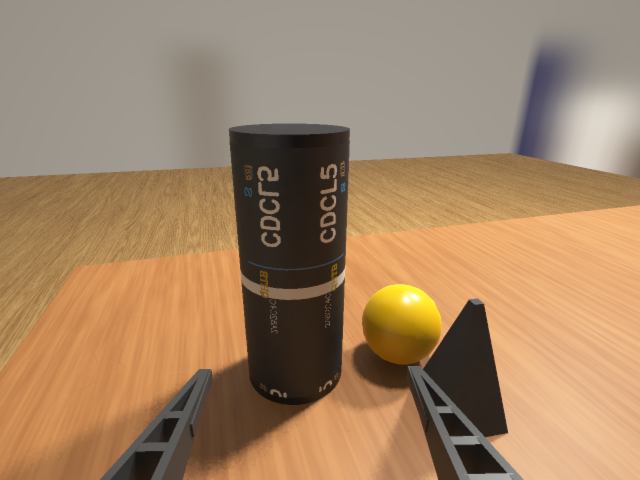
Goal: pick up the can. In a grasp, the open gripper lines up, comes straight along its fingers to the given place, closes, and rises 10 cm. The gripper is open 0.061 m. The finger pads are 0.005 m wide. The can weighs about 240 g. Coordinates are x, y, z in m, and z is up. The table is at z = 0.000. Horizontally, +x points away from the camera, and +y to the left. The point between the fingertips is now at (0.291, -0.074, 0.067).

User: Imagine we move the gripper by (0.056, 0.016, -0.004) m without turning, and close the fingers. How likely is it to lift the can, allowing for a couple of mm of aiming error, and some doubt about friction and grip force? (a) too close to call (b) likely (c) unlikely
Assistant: c

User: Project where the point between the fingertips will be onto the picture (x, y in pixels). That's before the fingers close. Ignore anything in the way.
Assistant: (279, 292)

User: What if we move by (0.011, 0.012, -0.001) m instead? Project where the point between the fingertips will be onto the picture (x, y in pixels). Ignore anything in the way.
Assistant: (277, 350)

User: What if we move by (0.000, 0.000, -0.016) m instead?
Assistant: (310, 410)

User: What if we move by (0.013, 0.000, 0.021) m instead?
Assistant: (311, 293)
